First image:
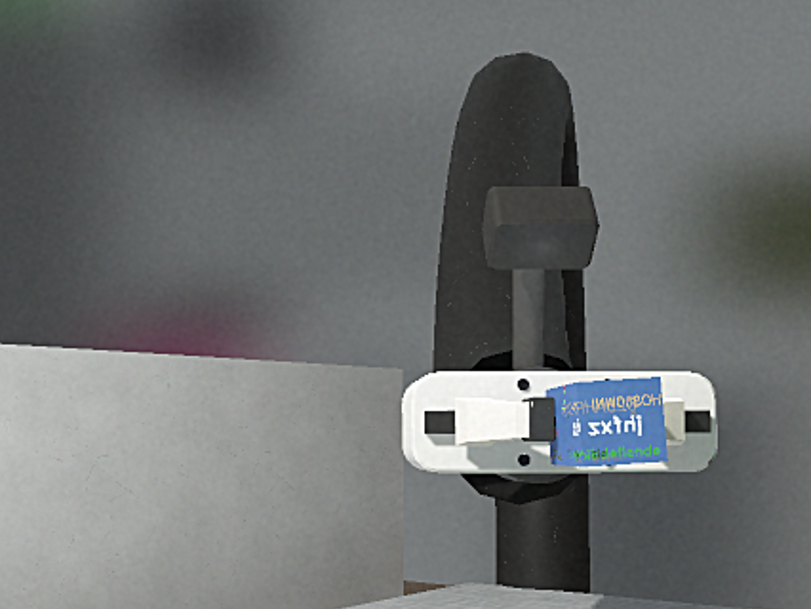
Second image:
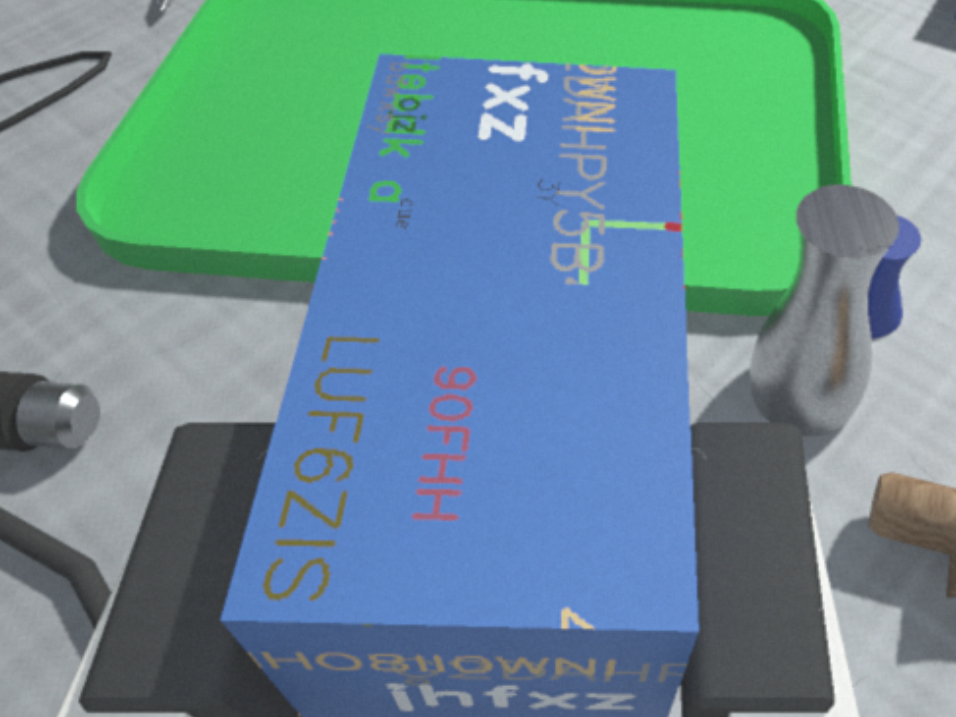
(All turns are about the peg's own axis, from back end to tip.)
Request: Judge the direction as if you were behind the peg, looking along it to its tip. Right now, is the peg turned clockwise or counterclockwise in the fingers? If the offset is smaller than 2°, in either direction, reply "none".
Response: Clockwise

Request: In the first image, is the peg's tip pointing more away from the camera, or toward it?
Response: Toward
